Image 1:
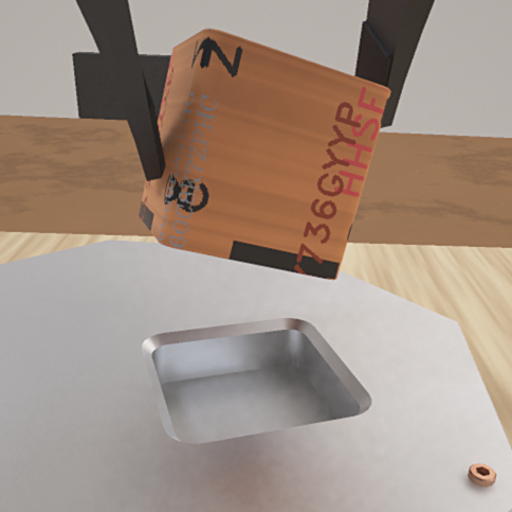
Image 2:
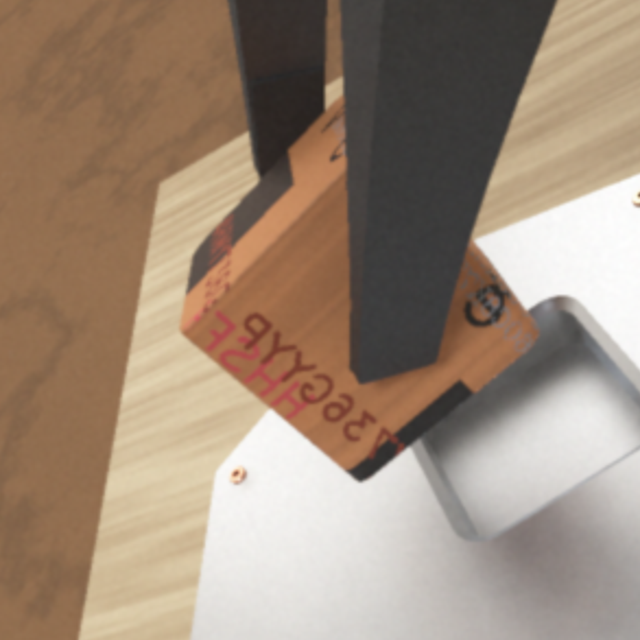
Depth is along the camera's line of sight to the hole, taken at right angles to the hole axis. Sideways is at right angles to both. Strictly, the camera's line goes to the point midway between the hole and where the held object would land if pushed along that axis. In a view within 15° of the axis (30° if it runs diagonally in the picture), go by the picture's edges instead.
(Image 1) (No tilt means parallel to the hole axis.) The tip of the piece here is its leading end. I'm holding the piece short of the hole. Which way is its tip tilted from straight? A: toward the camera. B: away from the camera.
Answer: A
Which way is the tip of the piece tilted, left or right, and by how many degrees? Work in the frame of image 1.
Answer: Left, 13 degrees
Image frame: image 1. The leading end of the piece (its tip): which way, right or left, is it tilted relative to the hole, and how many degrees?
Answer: Left, 13°
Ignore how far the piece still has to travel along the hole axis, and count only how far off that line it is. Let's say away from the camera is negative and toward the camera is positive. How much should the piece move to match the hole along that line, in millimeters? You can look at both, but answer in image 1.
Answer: +7.3 mm
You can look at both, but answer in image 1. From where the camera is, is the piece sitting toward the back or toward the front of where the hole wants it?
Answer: back
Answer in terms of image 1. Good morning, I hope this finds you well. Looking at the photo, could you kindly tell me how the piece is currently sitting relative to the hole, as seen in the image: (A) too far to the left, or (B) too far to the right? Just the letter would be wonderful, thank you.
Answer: A
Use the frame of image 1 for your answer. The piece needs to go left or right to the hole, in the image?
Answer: Right
